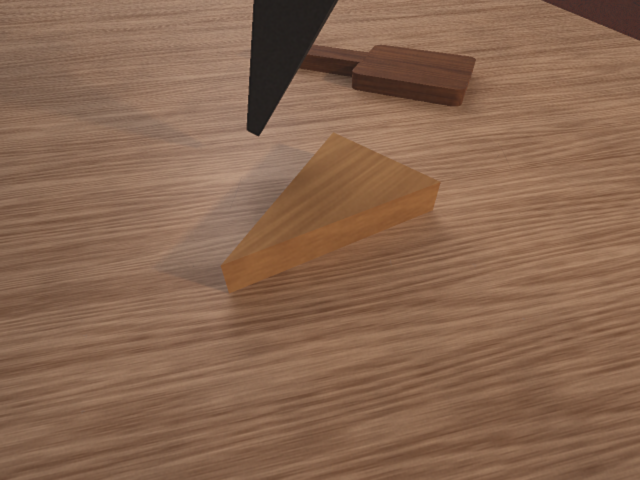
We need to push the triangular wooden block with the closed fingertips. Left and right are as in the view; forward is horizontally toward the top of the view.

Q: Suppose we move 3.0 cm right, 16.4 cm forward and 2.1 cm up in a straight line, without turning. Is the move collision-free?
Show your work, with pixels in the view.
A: Path of the gripper's tip: [253, 132] to [307, 14]
Height above the table: 2.3 cm to 4.5 cm
Nothing is in the way.
Answer: Yes
